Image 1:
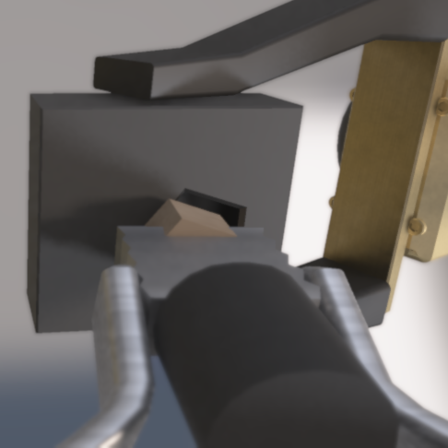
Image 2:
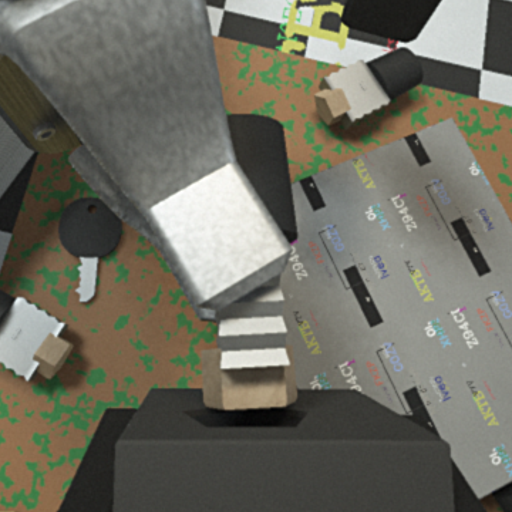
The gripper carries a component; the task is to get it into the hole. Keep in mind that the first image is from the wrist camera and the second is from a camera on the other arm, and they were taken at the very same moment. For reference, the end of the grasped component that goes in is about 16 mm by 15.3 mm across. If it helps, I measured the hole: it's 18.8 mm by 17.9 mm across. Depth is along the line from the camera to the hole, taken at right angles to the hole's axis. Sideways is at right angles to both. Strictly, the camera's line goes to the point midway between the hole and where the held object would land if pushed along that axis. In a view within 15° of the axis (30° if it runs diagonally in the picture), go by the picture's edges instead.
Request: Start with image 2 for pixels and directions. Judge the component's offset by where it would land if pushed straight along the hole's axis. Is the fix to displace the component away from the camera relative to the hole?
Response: No
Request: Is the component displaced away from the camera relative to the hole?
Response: Yes
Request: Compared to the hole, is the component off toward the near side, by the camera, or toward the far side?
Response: Toward the far side, 4 mm.
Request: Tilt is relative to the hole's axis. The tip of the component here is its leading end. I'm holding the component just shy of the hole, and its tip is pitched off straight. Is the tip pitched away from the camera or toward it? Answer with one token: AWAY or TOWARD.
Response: TOWARD
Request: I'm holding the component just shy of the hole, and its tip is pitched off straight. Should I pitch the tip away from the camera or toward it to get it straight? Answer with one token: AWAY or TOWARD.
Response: AWAY
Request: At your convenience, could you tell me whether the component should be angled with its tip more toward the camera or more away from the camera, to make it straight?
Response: Away
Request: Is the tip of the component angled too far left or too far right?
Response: Too far right
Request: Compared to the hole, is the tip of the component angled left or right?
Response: Right.
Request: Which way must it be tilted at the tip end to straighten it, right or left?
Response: left
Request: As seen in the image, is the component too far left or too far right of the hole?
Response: Too far right
